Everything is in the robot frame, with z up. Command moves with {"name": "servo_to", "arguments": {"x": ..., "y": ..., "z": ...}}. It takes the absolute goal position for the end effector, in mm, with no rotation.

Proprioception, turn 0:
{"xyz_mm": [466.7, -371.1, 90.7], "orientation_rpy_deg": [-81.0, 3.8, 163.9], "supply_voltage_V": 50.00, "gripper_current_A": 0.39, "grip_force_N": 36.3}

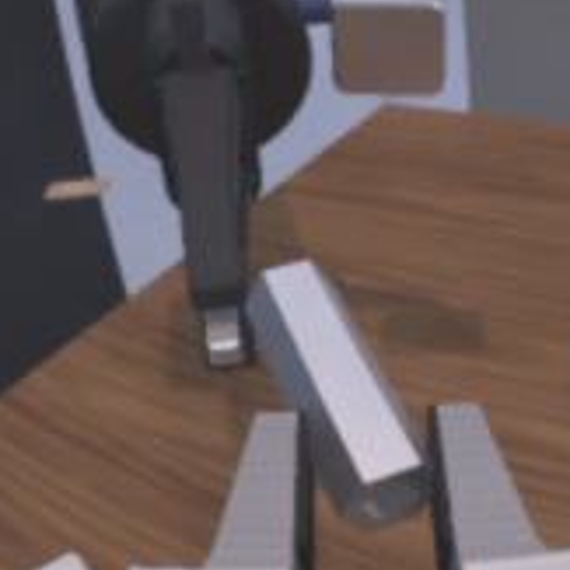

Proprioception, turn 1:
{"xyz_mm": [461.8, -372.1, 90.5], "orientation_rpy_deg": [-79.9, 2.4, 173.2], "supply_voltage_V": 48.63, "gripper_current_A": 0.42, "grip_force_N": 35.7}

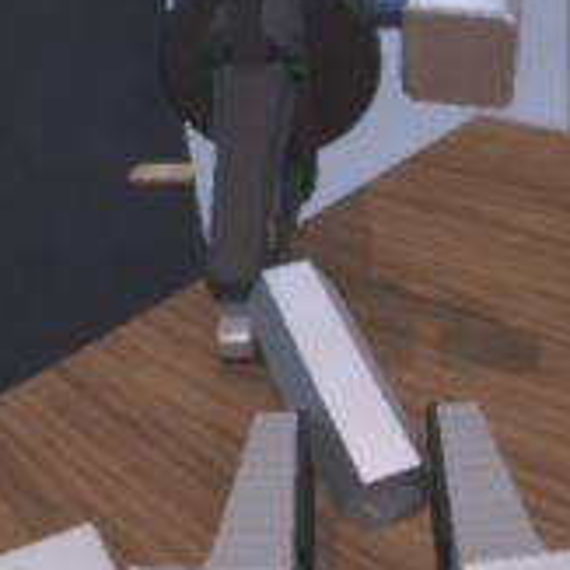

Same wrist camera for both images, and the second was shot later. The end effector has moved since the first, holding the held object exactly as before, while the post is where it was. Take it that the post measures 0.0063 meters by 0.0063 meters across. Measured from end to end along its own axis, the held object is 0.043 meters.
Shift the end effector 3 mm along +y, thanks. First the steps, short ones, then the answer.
Now at [461.8, -372.1, 90.5]
Move by [0.0, 3.0, 0.0]
x: 461.8 + 0.0 = 461.8
y: -372.1 + 3.0 = -369.1
z: 90.5 + 0.0 = 90.5
Answer: {"name": "servo_to", "arguments": {"x": 461.8, "y": -369.1, "z": 90.5}}
